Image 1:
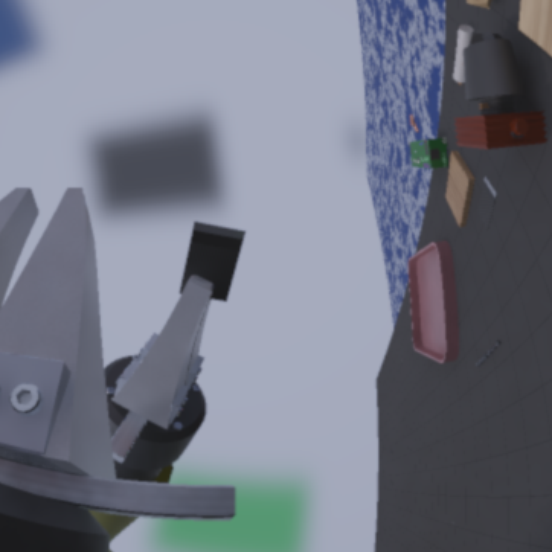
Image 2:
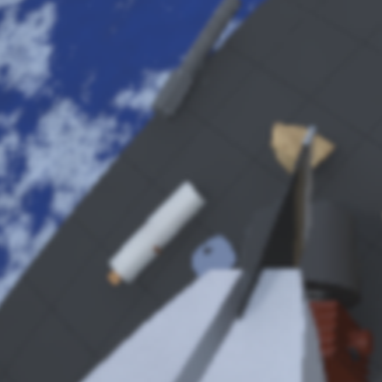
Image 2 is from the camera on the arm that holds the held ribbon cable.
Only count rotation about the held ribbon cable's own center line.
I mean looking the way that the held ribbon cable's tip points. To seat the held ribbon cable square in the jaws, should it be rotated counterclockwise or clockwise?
Counterclockwise
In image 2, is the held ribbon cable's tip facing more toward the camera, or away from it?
Away
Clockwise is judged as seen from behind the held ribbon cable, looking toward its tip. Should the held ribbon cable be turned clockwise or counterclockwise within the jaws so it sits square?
Counterclockwise
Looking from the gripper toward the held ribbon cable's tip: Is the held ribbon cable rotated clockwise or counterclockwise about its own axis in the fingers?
Clockwise
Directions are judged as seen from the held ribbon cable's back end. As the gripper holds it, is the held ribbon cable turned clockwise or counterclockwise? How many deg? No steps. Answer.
17° clockwise
